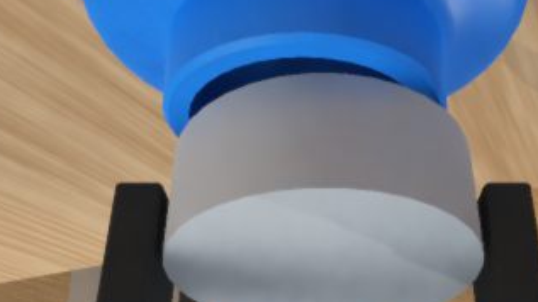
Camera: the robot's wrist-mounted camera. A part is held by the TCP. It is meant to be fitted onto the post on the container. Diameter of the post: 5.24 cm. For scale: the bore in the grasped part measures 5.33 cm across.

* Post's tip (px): [305, 125]
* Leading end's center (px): [323, 172]
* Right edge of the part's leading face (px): [466, 172]
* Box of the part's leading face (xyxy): [175, 72, 469, 239]
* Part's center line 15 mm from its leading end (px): [323, 238]
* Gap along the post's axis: 4.4 mm
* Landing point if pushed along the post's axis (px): [322, 152]
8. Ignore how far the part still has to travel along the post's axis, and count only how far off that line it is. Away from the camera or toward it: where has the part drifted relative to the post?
Away from it
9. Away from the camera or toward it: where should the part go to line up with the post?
Toward it
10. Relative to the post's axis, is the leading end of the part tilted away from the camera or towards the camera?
Away
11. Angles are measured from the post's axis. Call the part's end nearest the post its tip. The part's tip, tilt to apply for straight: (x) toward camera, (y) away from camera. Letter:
x
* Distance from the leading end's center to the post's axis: 11.5 mm
